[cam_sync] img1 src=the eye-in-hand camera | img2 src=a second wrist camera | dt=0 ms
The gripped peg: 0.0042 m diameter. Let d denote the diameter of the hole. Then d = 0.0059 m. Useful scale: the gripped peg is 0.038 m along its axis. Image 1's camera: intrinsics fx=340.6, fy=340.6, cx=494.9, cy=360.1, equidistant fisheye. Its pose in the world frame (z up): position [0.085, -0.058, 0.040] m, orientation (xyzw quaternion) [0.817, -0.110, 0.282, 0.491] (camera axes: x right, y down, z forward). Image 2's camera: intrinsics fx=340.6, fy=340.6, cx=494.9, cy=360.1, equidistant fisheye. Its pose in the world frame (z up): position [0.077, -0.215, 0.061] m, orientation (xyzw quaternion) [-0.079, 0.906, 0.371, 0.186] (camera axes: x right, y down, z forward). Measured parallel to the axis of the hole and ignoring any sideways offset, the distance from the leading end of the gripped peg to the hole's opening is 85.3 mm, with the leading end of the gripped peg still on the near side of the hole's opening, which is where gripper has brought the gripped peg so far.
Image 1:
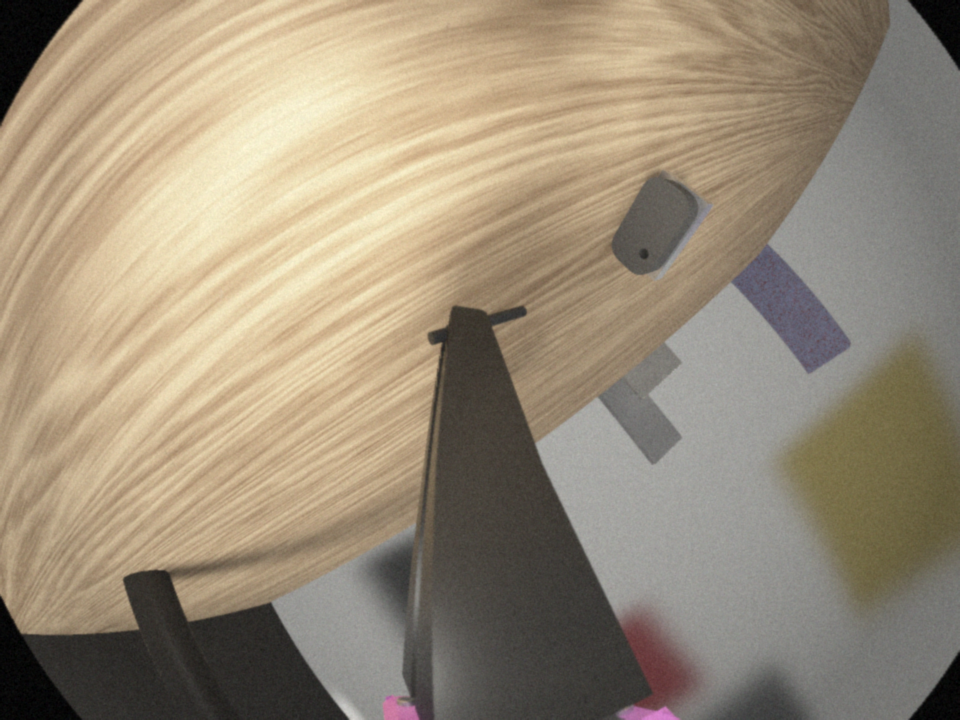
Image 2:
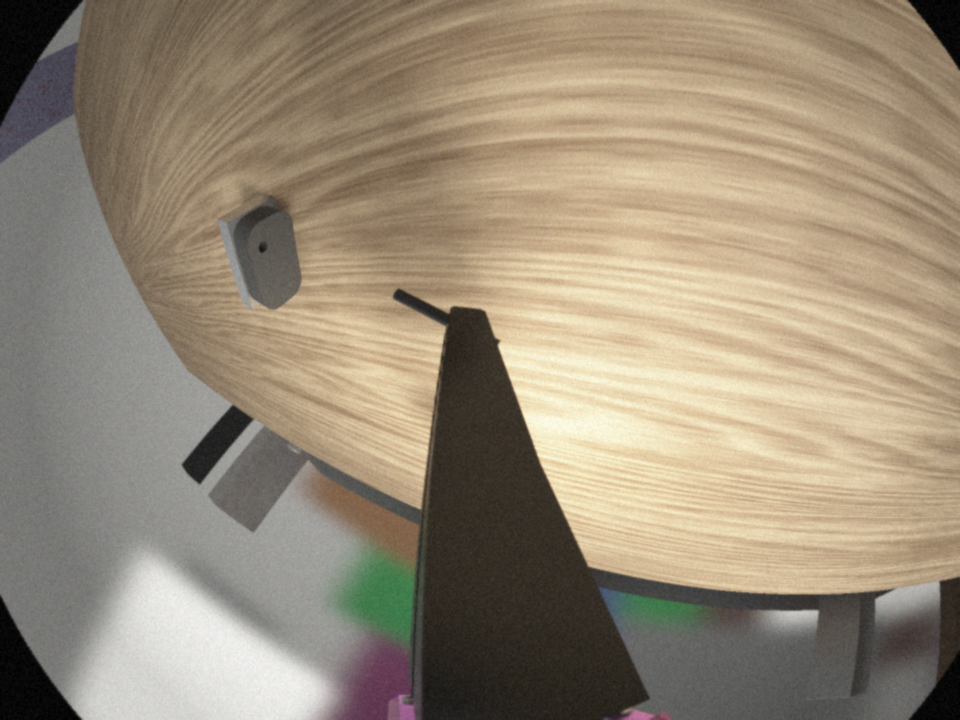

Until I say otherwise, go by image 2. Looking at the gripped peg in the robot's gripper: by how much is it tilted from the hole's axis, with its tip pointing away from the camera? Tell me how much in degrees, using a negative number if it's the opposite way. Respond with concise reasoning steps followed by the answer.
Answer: Tip at (396, 293)
10 mm back along its center line: (421, 306)
If it were straight, that would be at (421, 305)
The difference has a component of 0.6 px further from the camera
At about 1.15 px/mm, that's 0.6 / 1.15 = 0.5 mm
Its back end leans asin(0.5 / 10) = 3° that way, so its tip points nearer to the camera
Answer: -3
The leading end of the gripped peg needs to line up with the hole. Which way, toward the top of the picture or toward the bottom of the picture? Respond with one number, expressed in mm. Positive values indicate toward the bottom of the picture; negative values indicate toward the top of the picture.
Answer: 5.2
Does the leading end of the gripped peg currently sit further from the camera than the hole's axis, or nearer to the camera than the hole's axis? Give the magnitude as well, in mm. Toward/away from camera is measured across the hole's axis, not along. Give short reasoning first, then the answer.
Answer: Image 2: tip at (396, 293), hole at (263, 247)
Image 1: tip at (522, 311), hole at (643, 253)
Let g be the gap along the axis, d the offset away from image 2's camera, and s the offset downward in image 2
s ≈ -5.2 mm
In image 2 it looks 46.4 mm out along the axis: 0.64 g + 0.77 d + 0.02 s = 46.4
In image 1 it looks 9.3 mm across the axis (down is positive): -0.99 d + 0.15 s = 9.3
Solving: g = 84.9 mm, d = -10.2 mm
Answer: 10.2 mm nearer
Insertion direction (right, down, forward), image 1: [0.78, -0.34, 0.53]
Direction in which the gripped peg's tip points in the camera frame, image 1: [0.76, -0.30, 0.58]
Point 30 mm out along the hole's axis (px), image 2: (300, 264)
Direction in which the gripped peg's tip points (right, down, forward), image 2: [-0.88, -0.46, 0.07]
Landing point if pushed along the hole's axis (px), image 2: (253, 230)
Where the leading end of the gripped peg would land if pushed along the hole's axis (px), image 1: (637, 272)
